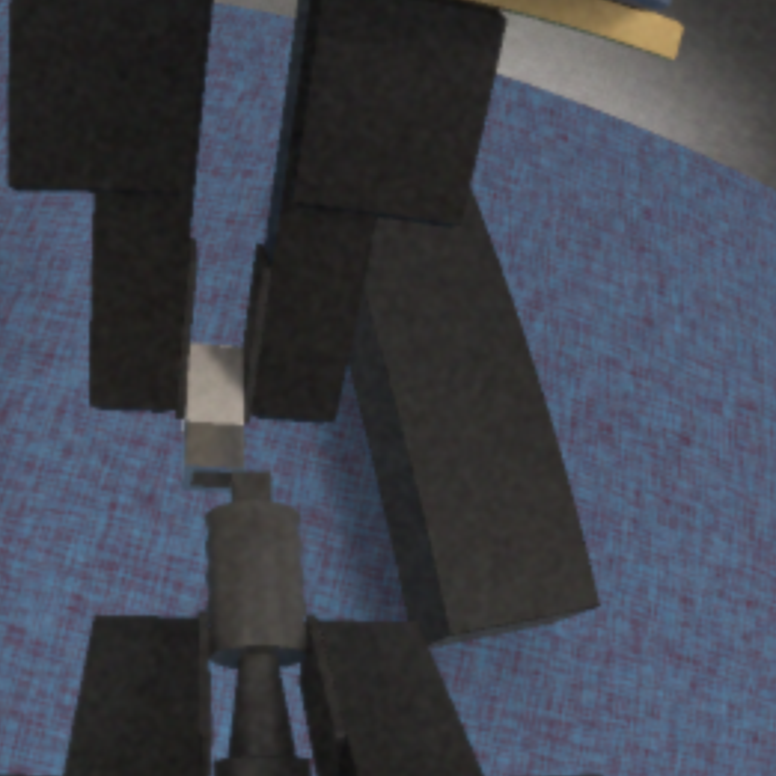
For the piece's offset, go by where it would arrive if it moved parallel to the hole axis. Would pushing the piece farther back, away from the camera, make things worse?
No
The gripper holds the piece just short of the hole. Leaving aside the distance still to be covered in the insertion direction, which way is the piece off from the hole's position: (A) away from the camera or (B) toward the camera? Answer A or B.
B
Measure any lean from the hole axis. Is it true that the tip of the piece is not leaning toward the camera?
Yes
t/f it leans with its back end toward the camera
true
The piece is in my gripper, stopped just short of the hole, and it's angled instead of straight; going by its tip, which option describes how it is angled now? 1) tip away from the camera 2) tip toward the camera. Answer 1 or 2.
1
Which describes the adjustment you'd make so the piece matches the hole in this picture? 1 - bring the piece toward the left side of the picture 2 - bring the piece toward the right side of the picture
1
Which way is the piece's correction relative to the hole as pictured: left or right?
Left
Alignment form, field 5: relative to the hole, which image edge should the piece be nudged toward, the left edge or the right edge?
Left edge
